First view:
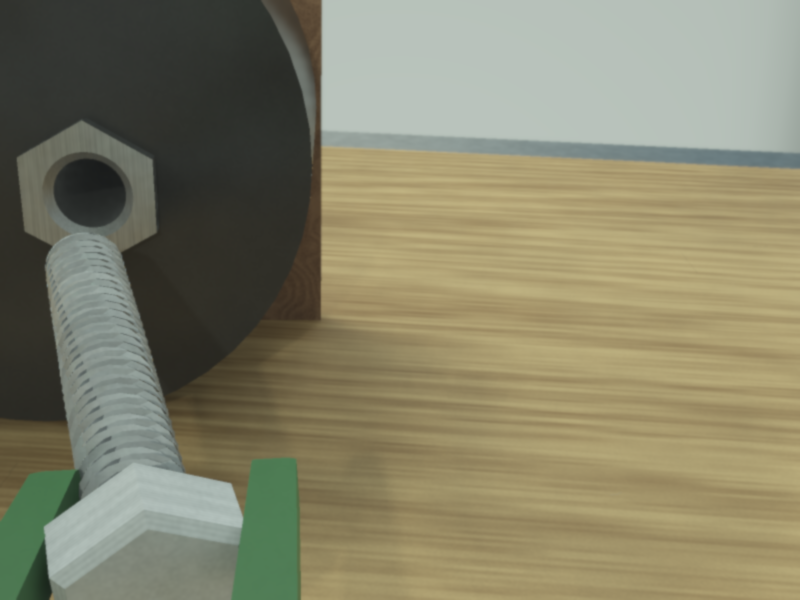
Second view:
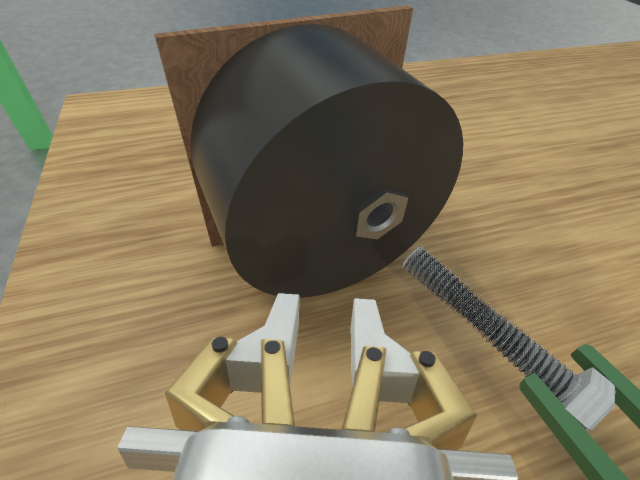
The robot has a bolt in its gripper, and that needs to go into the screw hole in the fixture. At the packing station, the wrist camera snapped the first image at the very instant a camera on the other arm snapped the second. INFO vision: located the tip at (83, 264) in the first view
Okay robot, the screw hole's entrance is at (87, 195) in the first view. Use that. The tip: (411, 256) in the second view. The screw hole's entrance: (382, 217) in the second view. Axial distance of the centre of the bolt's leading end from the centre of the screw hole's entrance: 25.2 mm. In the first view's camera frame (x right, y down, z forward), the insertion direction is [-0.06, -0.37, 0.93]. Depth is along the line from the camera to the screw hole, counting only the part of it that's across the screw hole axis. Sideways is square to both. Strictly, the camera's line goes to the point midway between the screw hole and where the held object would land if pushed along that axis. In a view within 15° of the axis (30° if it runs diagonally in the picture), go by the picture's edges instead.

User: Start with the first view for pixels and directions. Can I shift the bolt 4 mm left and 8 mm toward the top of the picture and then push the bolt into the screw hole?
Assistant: Not yet. Tilt the bolt's rear end 17° left and 8° toward the top of the picture, pivoting on its tip. Then make that move, and guide it straight in.
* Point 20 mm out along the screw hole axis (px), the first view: (66, 221)
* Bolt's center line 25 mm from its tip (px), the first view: (96, 322)
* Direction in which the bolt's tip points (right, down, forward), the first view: [-0.35, -0.46, 0.81]
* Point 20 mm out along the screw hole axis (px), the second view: (402, 242)
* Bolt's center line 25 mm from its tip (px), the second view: (449, 289)
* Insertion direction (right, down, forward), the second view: [-0.43, -0.67, 0.60]
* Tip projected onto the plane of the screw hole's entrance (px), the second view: (386, 225)
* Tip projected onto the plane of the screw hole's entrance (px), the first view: (108, 228)
